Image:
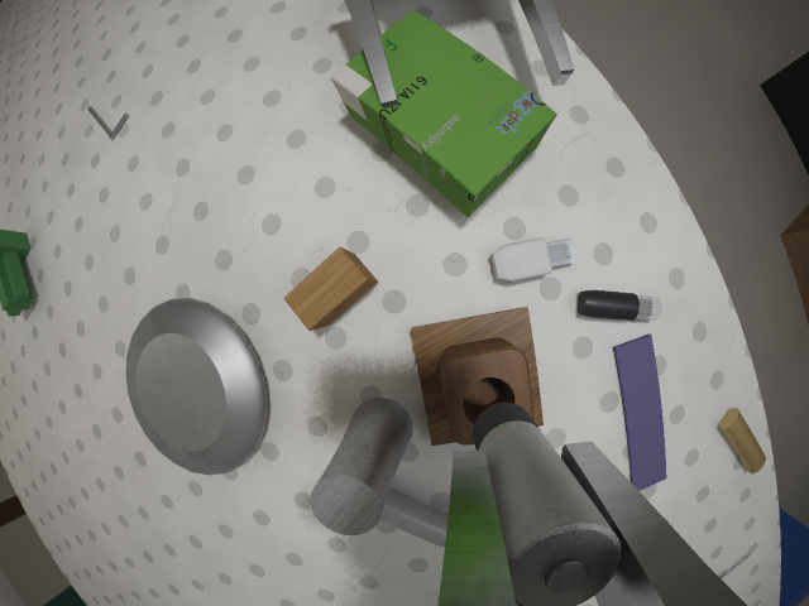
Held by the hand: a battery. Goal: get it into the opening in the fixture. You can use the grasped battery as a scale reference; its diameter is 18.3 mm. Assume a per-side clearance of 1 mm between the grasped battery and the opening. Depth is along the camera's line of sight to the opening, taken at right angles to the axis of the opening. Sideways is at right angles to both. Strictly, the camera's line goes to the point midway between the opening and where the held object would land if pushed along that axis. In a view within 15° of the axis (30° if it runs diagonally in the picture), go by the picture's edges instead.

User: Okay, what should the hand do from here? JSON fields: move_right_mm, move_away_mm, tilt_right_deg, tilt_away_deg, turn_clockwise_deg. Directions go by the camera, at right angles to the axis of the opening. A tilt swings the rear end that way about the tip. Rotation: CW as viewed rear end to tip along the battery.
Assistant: {"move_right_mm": -0.2, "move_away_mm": 0.4, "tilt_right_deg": 0, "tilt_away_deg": 0, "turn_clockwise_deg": 0}
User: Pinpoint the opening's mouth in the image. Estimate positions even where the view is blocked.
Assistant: [489, 403]
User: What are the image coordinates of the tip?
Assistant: [503, 430]
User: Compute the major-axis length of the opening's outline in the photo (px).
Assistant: 53
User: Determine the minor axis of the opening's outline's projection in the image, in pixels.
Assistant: 49
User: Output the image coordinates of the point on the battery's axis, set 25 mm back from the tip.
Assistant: [518, 465]
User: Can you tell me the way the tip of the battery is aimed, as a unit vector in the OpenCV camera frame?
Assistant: [0.10, -0.01, 1.00]
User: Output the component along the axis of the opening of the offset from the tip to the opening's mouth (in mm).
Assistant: 32.7
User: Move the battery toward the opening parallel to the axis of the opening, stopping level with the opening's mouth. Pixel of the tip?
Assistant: [489, 401]
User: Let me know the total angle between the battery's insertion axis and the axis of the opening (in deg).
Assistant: 0
